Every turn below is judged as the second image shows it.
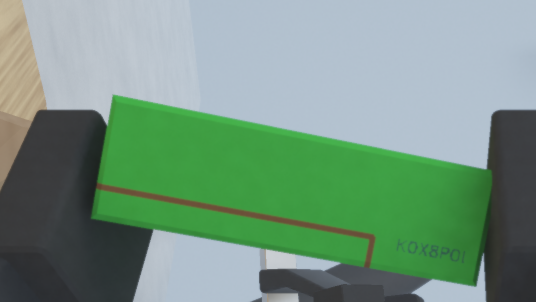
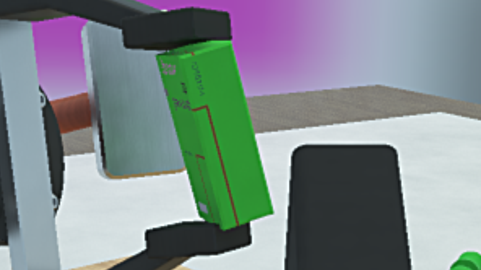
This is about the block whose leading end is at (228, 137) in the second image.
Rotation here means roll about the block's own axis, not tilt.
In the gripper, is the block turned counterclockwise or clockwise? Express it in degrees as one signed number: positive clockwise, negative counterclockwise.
-11
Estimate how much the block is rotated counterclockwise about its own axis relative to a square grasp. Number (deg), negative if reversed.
+11
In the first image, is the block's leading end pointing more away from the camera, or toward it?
away
